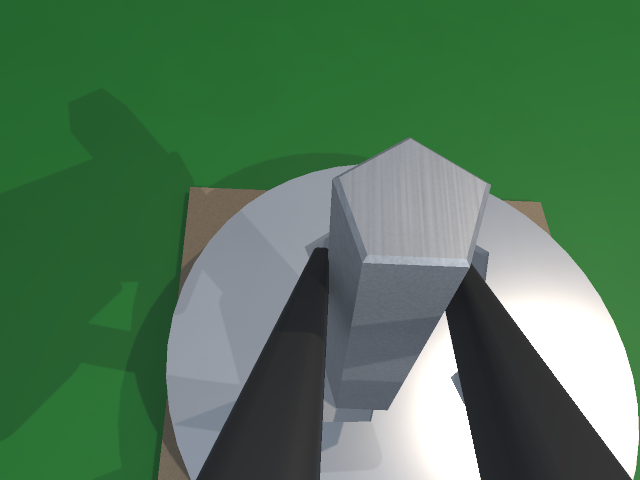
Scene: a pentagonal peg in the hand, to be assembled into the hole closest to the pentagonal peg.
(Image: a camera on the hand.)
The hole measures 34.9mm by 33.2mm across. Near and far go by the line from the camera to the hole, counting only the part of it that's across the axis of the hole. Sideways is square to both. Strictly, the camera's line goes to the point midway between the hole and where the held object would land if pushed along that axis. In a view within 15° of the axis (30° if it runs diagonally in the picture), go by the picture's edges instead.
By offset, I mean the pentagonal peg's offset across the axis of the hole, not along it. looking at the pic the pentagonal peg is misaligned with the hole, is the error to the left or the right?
to the right

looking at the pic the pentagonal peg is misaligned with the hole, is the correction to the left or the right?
to the left

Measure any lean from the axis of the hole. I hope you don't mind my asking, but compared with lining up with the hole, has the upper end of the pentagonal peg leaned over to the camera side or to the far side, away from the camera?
Camera side

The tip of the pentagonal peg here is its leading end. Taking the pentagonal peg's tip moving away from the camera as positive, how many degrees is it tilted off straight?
5°

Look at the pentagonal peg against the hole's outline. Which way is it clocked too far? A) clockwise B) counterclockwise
A

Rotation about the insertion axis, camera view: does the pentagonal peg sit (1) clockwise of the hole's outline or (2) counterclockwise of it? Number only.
1

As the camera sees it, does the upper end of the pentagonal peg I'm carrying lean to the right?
No
